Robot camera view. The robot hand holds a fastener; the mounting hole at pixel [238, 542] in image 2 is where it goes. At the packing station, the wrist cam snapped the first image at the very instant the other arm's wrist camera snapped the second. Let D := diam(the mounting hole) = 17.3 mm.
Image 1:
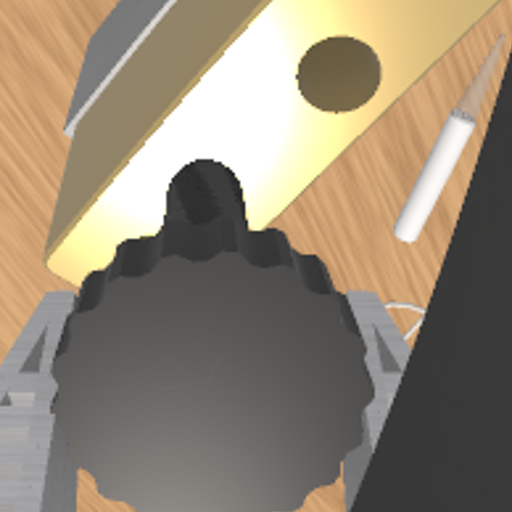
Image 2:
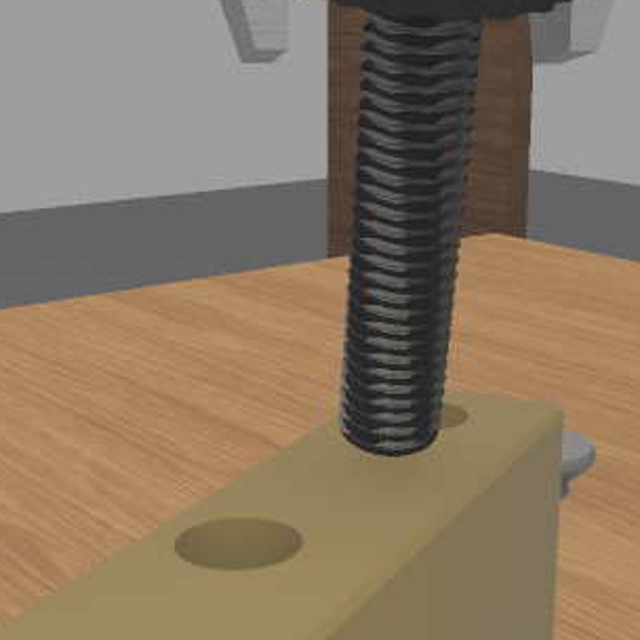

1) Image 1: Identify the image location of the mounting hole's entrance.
[339, 75]

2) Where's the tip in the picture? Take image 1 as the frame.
[204, 194]

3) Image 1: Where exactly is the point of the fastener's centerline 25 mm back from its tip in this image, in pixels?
[206, 235]

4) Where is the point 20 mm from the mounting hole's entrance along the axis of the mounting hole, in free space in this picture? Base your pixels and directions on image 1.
[354, 124]

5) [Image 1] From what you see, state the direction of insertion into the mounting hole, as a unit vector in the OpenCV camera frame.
[-0.01, -0.65, 0.76]

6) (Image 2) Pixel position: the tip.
[388, 428]

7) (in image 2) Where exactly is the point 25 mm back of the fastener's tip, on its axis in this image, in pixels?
[400, 288]

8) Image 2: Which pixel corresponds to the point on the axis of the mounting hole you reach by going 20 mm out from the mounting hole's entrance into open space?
[235, 400]

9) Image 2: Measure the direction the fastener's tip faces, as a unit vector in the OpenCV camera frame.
[-0.07, 0.85, 0.52]

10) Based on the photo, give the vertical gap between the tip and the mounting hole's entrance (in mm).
6

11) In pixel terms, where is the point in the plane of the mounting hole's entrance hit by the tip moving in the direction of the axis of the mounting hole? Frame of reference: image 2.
[388, 465]

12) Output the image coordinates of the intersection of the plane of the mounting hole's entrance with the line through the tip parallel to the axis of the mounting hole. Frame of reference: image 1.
[204, 178]

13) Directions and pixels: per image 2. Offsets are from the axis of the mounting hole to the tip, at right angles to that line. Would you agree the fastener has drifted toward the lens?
No

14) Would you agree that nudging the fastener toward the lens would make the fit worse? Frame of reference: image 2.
No

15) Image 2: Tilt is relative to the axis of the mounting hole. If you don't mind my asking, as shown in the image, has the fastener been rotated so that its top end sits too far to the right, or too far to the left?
Its top end sits 3° too far to the right.

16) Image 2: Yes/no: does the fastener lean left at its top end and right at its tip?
no

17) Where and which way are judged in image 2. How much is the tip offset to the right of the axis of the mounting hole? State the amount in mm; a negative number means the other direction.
+22

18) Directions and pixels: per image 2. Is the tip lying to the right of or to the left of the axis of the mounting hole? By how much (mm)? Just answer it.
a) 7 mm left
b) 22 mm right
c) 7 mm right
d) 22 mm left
b

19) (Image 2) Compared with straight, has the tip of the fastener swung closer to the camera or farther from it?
farther

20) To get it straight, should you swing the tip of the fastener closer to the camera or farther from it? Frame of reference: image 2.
closer

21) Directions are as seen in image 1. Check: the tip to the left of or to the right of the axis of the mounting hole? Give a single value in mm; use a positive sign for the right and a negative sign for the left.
-30

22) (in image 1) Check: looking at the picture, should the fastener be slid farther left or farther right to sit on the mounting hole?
Farther right
